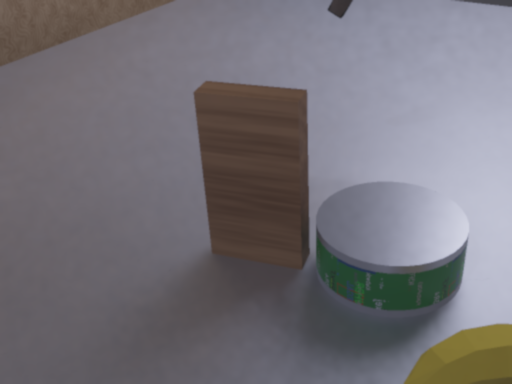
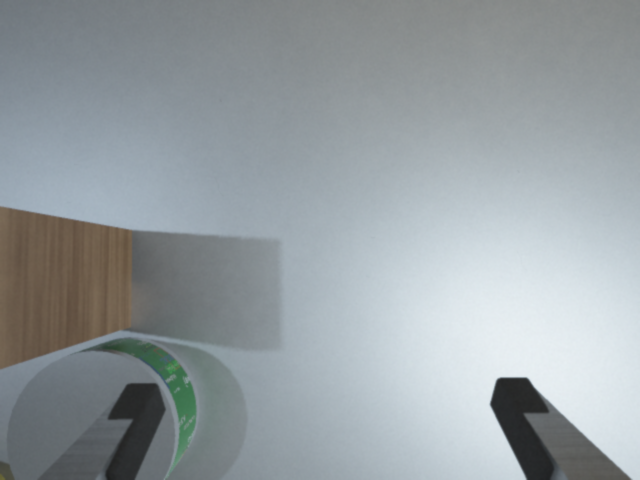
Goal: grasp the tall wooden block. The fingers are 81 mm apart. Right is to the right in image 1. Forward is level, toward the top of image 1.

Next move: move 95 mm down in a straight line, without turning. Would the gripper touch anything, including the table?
No.
